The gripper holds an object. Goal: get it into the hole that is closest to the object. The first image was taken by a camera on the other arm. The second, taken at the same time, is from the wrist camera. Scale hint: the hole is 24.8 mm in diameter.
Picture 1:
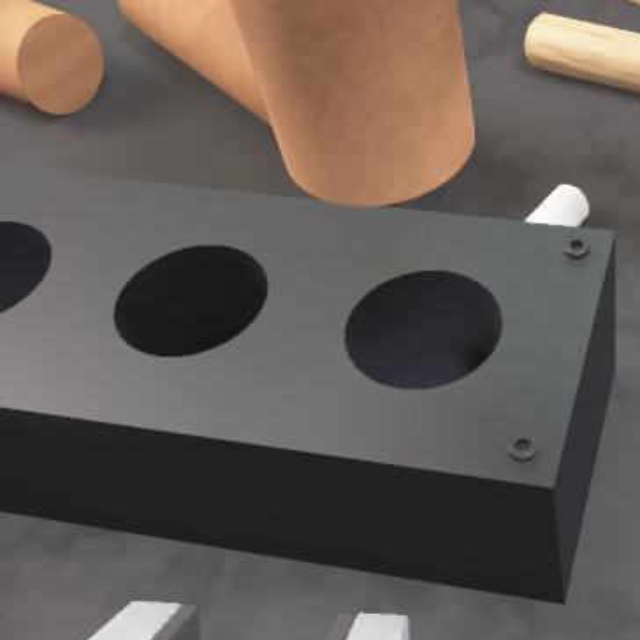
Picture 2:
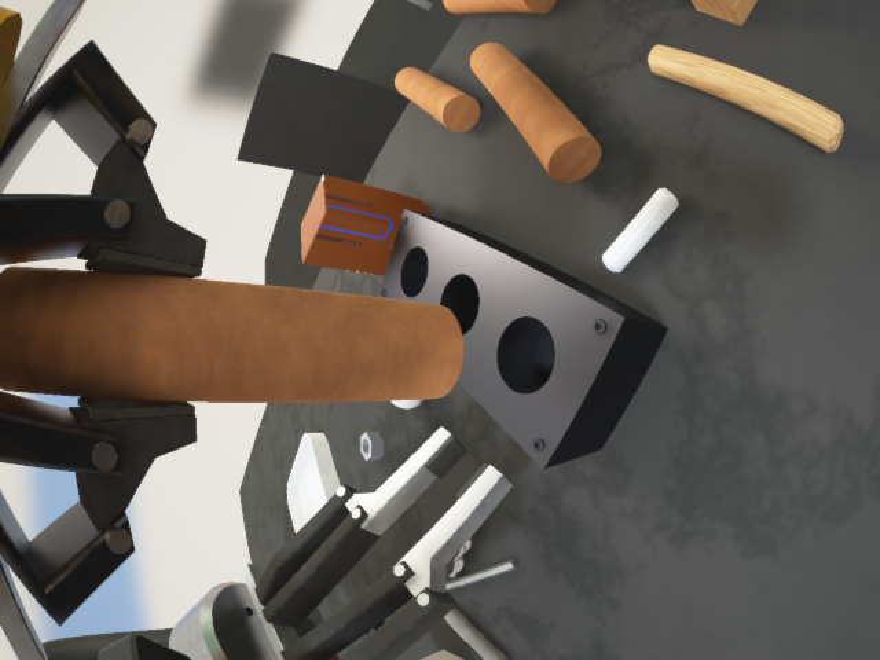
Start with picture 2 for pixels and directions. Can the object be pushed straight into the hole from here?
Yes. It's lined up and straight, so push it straight in.
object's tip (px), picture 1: [380, 141]
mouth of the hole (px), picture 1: [423, 327]
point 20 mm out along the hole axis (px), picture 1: [400, 231]
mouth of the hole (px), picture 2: [524, 355]
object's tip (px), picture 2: [433, 351]
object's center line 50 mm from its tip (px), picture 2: [229, 342]
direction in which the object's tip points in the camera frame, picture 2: [0.82, 0.05, 0.57]
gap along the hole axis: 35 mm
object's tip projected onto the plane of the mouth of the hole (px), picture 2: [524, 355]
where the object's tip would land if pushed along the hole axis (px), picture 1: [424, 327]
